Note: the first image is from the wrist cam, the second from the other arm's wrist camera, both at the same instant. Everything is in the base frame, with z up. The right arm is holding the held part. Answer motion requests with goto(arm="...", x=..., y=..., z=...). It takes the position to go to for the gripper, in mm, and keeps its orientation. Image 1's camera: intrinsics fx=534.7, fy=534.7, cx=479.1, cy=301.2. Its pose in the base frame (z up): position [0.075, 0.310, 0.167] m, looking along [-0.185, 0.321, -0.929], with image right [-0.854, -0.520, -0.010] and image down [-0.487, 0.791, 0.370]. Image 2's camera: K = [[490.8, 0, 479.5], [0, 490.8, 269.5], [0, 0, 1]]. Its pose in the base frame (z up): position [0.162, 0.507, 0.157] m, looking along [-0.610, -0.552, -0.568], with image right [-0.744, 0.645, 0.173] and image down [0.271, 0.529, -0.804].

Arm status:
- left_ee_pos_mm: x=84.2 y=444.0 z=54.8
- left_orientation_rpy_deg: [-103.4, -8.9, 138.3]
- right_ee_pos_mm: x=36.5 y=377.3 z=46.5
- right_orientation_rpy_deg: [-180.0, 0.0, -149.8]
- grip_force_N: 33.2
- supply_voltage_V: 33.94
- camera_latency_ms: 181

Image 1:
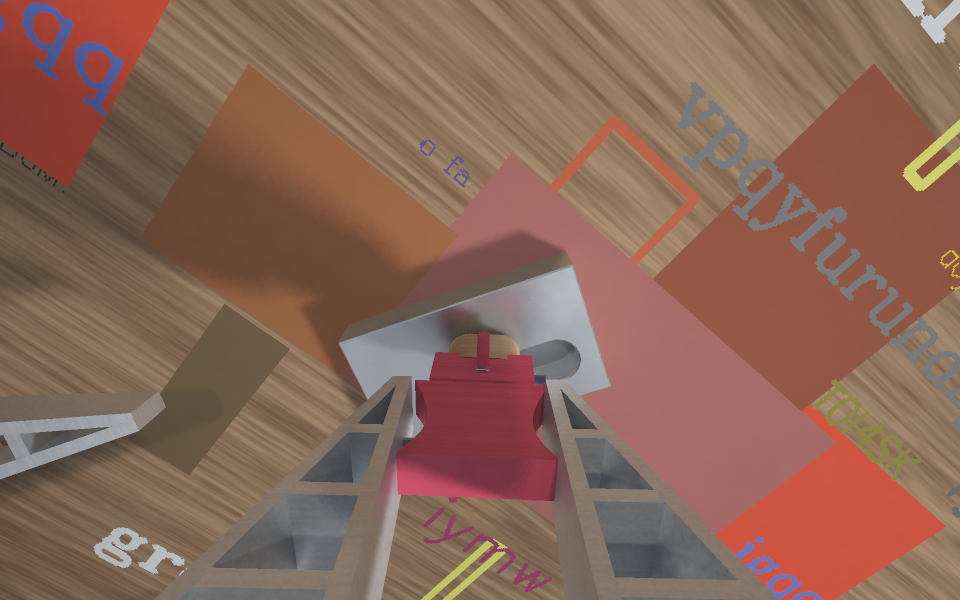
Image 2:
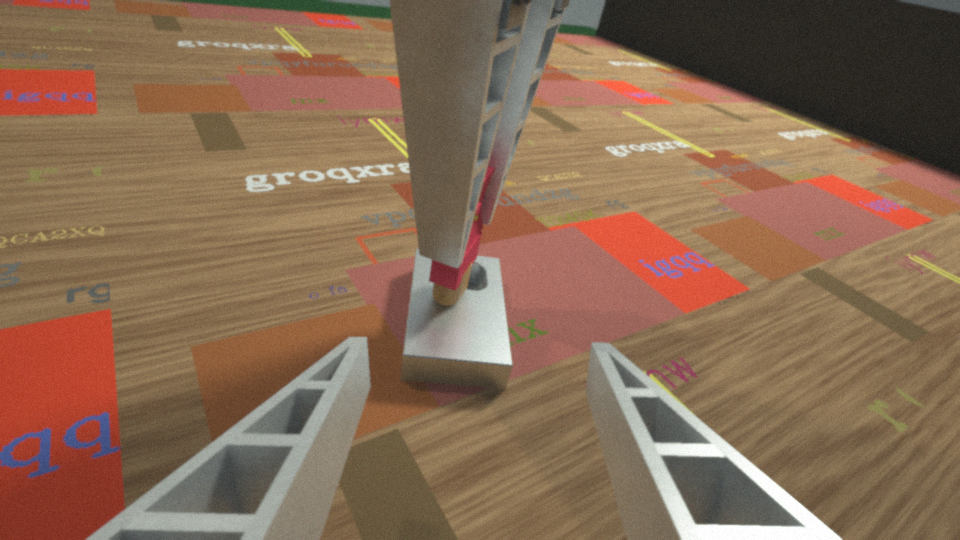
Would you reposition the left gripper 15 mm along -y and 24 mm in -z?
goto(arm="left", x=84.2, y=429.0, z=30.8)

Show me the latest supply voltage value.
33.94 V
